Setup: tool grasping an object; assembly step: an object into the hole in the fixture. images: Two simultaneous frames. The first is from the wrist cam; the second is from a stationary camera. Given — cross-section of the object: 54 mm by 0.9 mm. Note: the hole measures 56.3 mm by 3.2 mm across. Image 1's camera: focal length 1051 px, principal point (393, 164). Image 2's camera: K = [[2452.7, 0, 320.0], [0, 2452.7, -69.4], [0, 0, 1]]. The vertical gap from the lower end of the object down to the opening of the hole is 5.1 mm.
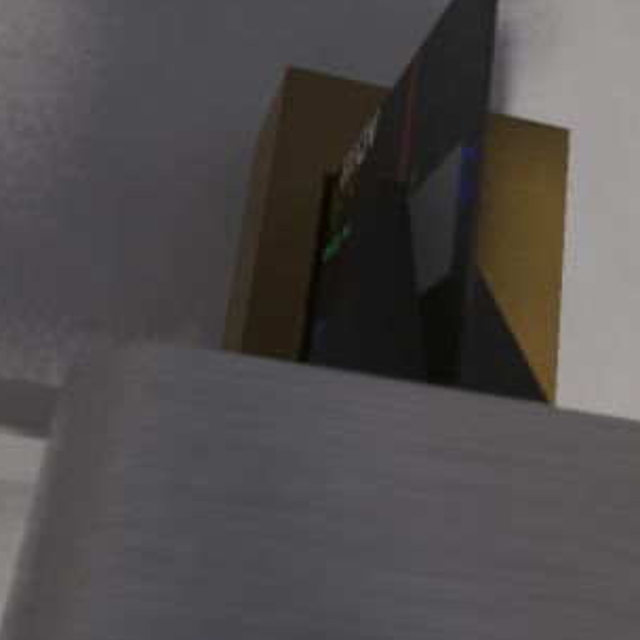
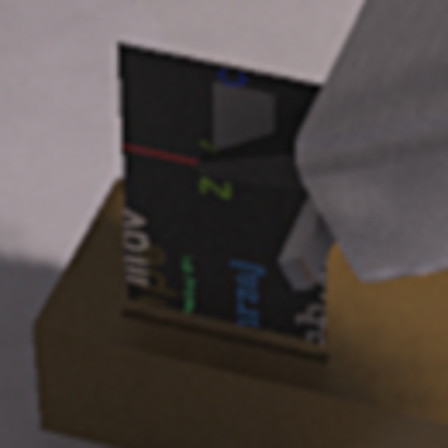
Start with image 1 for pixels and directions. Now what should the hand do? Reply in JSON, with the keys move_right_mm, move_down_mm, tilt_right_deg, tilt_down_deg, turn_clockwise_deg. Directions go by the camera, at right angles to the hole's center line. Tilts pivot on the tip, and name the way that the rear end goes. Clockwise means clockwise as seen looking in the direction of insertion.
{"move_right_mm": 0.1, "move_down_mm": -0.4, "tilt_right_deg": 0, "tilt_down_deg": 0, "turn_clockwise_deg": 0}

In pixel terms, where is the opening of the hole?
(313, 313)

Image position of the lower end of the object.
(319, 310)

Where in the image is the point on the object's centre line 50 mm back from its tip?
(393, 234)

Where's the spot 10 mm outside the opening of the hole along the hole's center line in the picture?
(325, 302)

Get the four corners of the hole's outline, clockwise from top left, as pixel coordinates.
(326, 172), (341, 175), (300, 470), (282, 468)

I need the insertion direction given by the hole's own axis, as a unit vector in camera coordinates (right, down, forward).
[-0.27, 0.34, 0.90]

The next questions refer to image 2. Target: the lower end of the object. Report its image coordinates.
(225, 321)

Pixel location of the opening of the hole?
(224, 334)

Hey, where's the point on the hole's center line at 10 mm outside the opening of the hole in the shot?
(224, 306)

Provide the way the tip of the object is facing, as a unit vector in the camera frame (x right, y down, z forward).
[-0.01, 0.81, 0.59]

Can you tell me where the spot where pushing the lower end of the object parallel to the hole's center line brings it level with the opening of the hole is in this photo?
(226, 334)

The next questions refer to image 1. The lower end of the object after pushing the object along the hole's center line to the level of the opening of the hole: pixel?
(313, 316)

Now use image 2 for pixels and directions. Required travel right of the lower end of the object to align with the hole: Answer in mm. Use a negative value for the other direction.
0
